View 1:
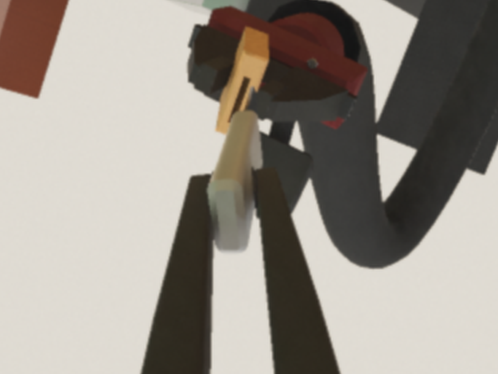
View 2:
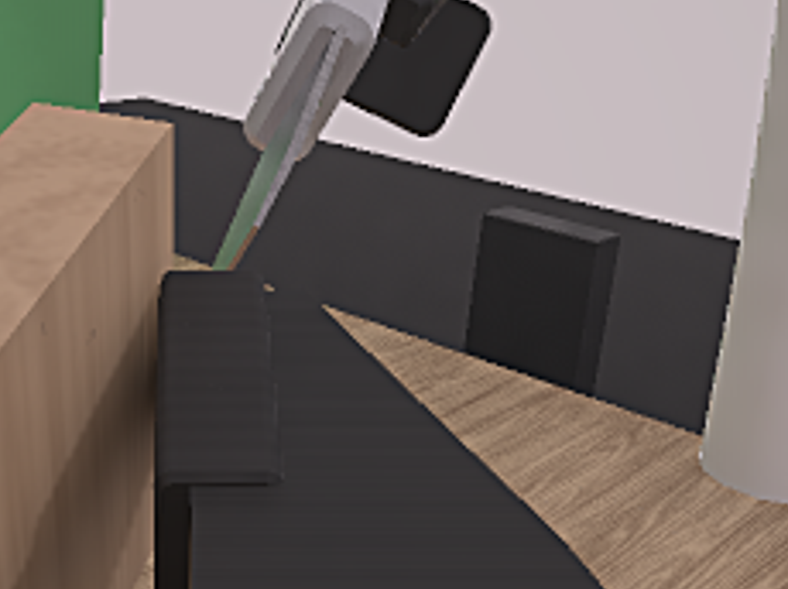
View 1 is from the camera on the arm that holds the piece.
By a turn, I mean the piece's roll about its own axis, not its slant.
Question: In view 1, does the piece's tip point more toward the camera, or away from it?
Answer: Away
